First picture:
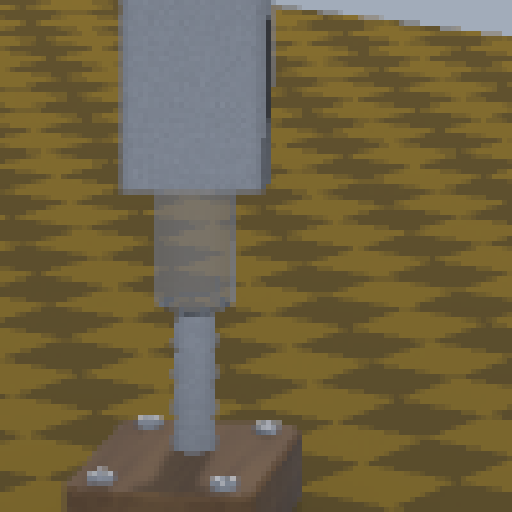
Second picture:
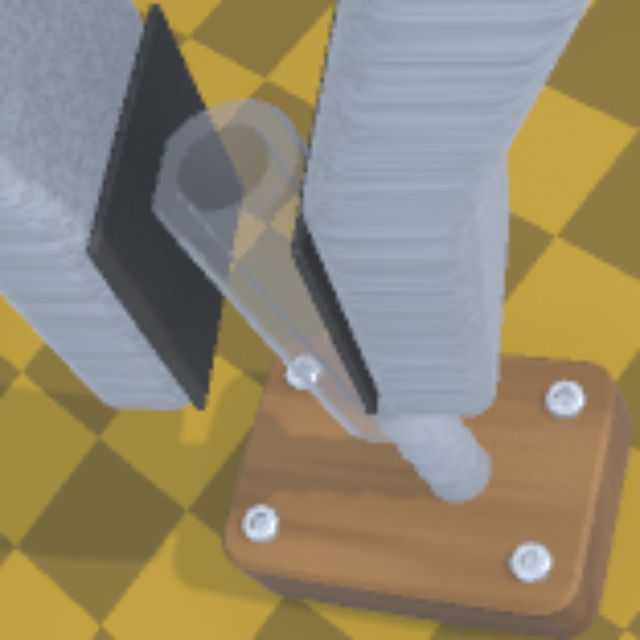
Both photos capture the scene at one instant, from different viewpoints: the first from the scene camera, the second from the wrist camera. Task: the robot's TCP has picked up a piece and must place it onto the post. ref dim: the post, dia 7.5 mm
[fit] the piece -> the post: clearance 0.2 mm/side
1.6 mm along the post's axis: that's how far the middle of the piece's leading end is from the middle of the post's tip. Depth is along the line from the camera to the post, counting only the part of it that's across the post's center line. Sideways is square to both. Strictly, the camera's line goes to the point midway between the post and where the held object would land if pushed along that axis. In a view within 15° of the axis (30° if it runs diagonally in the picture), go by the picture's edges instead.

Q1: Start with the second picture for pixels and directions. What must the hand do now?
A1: It's lined up and straight, so guide it straight on.
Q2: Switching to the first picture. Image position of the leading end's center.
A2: (195, 302)
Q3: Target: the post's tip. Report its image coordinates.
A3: (195, 312)
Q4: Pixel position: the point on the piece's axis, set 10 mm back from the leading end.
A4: (195, 241)
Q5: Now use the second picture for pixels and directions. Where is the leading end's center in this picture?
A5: (390, 385)
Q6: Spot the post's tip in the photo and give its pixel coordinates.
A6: (395, 391)
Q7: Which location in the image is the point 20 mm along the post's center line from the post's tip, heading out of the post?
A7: (322, 297)
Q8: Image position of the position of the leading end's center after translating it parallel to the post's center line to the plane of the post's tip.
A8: (395, 391)
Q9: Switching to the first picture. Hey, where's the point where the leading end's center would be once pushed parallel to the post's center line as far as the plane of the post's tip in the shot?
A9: (195, 312)
